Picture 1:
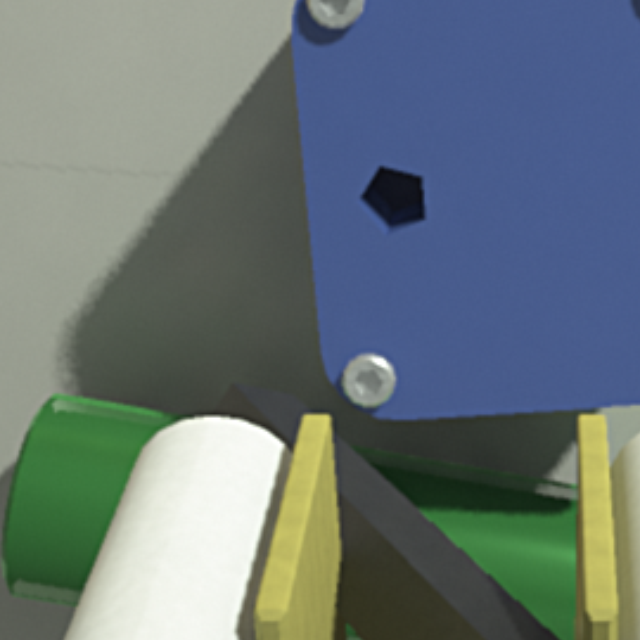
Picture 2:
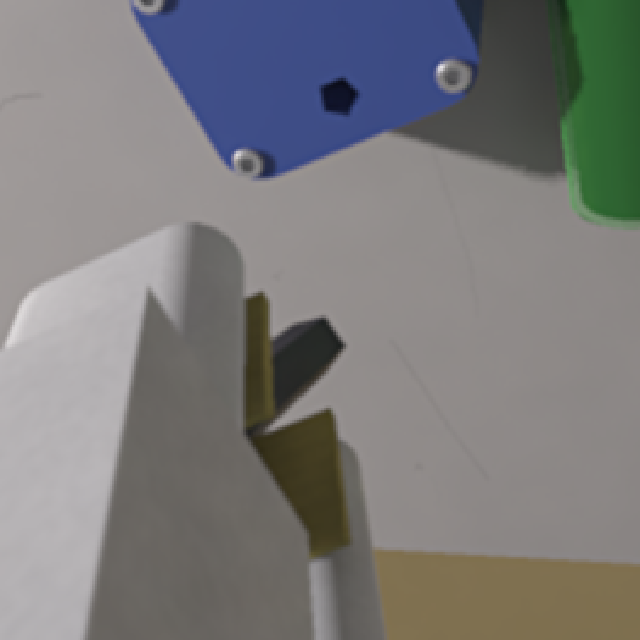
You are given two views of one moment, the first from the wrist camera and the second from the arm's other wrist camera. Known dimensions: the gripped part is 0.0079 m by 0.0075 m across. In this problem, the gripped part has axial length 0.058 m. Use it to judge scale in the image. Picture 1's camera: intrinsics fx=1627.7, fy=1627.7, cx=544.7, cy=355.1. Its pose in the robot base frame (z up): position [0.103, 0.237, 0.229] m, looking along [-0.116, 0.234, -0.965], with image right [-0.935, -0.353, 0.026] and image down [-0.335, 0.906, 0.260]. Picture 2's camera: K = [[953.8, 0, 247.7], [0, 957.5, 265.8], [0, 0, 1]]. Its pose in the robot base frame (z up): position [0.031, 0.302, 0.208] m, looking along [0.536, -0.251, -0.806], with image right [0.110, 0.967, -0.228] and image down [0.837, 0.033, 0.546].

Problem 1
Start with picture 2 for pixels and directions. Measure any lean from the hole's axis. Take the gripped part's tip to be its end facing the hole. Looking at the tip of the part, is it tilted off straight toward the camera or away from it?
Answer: Away
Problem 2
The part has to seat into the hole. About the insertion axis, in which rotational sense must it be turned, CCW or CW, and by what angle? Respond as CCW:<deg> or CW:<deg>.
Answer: CCW:3
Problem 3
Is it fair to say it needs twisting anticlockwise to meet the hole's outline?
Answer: Yes
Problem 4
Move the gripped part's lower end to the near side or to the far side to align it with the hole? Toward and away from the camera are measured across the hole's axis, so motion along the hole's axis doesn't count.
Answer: Near side
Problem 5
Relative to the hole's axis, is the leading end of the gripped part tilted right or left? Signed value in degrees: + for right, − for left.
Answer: 15
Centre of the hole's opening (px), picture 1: [394, 199]
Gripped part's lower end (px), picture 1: [250, 429]
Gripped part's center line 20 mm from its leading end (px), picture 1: [328, 513]
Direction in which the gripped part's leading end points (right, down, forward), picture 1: [-0.41, -0.23, 0.88]
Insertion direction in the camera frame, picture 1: [-0.03, -0.26, 0.97]
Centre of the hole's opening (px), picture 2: [339, 97]
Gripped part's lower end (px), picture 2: [316, 343]
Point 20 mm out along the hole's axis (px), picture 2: [322, 143]
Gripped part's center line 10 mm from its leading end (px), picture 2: [290, 365]
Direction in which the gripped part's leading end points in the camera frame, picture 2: [0.39, -0.19, 0.90]
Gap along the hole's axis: 71 mm
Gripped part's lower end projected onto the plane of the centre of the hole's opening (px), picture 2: [379, 117]
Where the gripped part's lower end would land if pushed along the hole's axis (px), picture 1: [339, 247]
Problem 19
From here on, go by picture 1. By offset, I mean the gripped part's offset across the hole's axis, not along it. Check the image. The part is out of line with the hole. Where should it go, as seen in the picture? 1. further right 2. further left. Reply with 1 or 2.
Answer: 1
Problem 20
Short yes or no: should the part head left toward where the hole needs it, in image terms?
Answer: No
